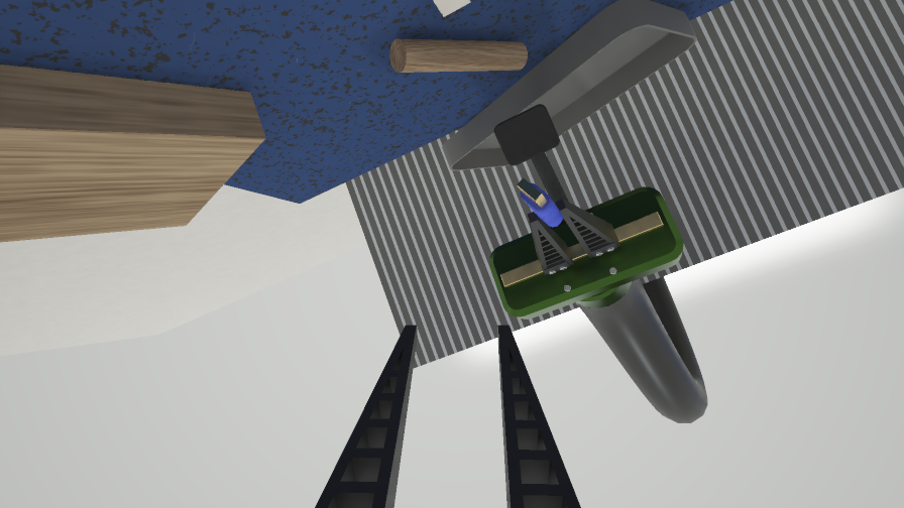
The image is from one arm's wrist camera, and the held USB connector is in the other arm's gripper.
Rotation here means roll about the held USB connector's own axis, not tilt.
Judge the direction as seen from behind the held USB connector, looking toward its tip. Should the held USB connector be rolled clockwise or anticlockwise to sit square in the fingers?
anticlockwise
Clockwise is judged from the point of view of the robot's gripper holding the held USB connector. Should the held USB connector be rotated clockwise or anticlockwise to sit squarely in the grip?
anticlockwise
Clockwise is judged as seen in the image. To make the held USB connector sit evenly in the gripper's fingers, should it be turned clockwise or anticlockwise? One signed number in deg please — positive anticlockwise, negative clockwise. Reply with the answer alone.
-26.3
